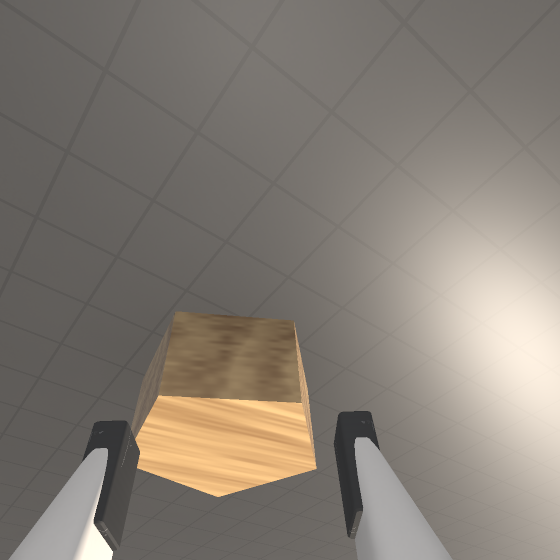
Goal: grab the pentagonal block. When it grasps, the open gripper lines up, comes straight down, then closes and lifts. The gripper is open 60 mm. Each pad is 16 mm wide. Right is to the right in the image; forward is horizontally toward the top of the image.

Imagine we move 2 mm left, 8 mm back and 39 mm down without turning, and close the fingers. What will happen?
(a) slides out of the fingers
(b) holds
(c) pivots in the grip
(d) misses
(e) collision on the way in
e
